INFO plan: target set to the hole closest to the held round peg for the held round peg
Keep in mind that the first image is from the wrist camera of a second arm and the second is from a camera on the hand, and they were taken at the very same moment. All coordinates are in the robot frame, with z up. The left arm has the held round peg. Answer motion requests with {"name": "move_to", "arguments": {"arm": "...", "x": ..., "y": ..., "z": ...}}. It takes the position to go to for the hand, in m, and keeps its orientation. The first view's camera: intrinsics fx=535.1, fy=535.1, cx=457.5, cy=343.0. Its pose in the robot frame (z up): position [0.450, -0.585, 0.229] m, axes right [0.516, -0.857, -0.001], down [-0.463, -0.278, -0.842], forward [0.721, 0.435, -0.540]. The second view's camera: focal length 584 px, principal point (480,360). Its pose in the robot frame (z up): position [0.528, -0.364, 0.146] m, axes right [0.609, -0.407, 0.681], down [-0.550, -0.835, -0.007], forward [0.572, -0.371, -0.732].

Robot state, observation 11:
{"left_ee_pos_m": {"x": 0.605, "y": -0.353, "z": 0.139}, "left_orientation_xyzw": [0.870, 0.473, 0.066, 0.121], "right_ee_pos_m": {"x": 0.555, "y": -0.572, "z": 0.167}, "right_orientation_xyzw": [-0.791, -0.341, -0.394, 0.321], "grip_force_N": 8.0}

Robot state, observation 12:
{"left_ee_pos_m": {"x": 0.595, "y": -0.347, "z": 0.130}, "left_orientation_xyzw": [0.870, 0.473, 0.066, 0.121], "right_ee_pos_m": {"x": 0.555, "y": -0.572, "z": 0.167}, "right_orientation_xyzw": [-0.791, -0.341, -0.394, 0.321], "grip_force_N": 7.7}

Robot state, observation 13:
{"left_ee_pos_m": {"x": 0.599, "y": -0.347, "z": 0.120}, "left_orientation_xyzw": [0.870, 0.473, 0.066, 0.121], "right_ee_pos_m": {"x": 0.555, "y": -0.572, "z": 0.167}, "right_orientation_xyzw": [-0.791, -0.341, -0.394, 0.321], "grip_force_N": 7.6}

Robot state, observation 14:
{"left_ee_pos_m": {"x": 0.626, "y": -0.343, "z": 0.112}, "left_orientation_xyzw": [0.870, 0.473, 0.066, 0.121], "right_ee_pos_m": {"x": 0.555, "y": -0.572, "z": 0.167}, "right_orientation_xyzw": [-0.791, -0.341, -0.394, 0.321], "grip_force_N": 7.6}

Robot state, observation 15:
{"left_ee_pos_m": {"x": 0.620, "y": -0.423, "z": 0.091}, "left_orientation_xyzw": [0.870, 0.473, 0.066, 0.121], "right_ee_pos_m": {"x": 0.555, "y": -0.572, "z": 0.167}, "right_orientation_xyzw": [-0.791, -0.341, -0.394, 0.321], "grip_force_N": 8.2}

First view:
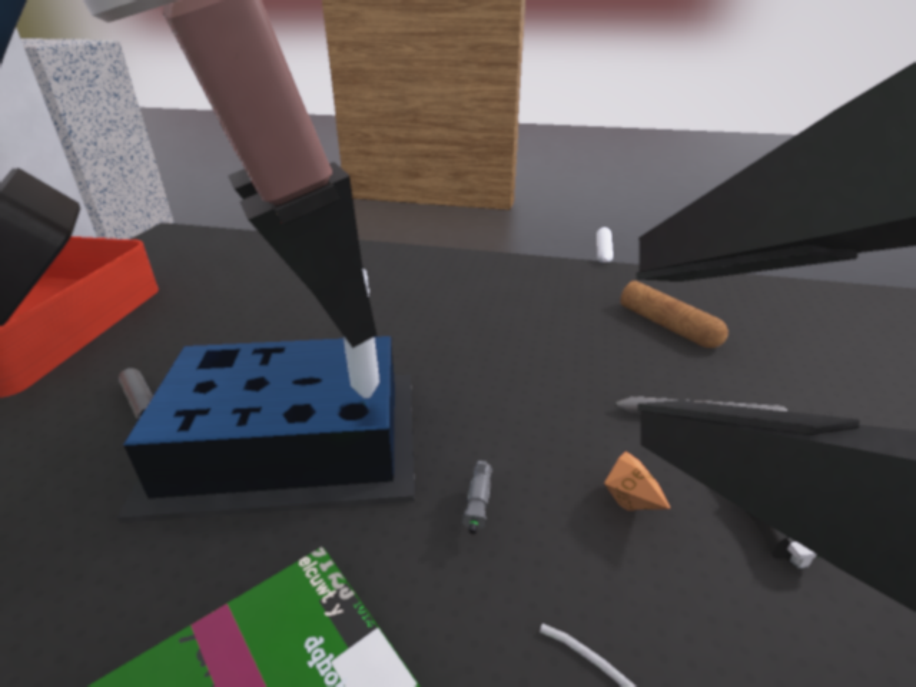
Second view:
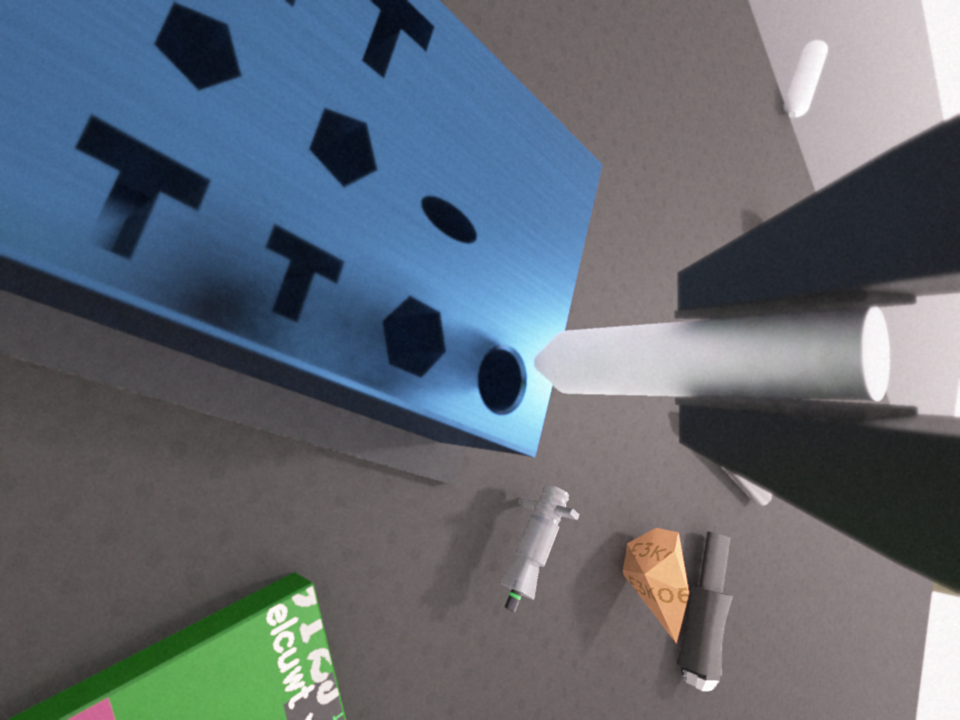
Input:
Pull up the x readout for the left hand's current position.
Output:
0.620 m
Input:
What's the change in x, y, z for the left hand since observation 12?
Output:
{"x": 0.025, "y": -0.076, "z": -0.039}
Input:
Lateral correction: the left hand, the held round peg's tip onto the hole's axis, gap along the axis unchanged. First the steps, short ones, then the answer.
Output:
Now at {"x": 0.620, "y": -0.423, "z": 0.091}
Move by {"x": -0.010, "y": 0.001, "z": 0.000}
x: 0.620 - 0.010 = 0.610
y: -0.423 + 0.001 = -0.422
z: 0.091 + 0.000 = 0.091
Final answer: {"name": "move_to", "arguments": {"arm": "left", "x": 0.610, "y": -0.422, "z": 0.091}}
